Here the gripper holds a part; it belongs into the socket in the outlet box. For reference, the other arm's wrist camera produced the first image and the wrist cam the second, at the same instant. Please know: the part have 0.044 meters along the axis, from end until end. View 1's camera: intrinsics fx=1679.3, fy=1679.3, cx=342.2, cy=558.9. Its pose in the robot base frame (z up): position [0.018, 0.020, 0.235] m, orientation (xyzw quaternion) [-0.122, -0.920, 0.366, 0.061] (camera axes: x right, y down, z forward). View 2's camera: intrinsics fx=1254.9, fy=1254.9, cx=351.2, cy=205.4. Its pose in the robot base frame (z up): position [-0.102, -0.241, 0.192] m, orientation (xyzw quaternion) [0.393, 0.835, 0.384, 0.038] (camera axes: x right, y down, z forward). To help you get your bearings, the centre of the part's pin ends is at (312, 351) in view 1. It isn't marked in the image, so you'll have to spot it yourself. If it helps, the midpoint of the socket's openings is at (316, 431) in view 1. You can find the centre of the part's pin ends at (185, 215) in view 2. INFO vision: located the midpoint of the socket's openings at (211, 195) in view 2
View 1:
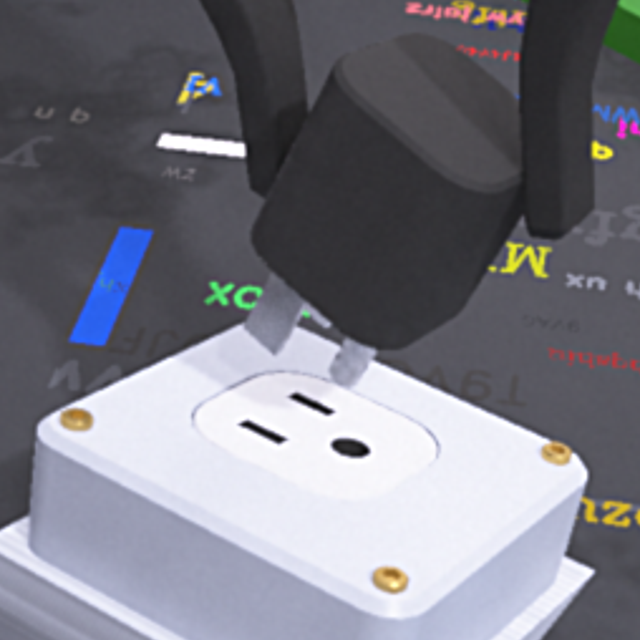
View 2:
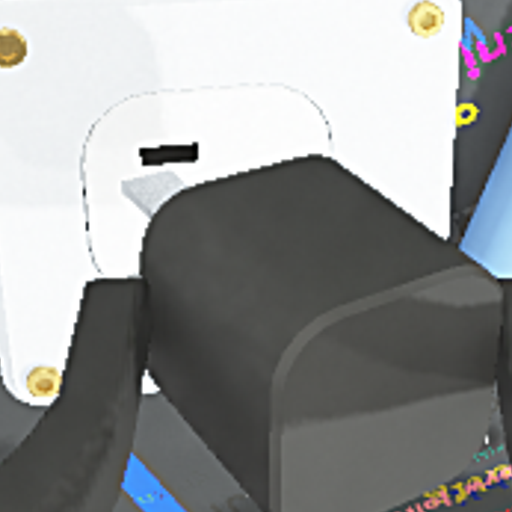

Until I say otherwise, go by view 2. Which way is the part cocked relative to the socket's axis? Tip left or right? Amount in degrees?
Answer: Left, 18°
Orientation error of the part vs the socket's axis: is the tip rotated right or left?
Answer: Left
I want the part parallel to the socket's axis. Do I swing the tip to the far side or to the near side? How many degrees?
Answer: Far side, 7°
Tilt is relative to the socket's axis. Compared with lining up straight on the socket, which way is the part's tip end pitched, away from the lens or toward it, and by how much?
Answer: Toward the lens, 7°
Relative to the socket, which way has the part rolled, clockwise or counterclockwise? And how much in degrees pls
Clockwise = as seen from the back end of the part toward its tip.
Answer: 0°
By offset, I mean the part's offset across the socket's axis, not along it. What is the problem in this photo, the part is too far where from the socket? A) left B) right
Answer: A
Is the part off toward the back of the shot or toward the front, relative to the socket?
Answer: Toward the front
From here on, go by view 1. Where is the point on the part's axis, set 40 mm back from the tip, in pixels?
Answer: (438, 129)
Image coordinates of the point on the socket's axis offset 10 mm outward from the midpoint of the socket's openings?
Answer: (328, 370)
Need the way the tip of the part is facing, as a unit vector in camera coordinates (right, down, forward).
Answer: [-0.42, 0.62, 0.66]
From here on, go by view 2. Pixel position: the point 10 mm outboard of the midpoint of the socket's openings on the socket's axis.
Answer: (224, 230)
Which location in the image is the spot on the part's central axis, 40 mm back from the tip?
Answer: (371, 388)
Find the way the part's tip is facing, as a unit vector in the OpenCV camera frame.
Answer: [-0.56, -0.42, 0.72]
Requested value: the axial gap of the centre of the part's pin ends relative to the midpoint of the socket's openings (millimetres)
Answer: 10.2 mm
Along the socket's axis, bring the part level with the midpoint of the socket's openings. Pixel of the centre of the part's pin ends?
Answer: (174, 179)
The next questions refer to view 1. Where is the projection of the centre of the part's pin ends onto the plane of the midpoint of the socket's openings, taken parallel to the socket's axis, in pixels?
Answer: (300, 412)
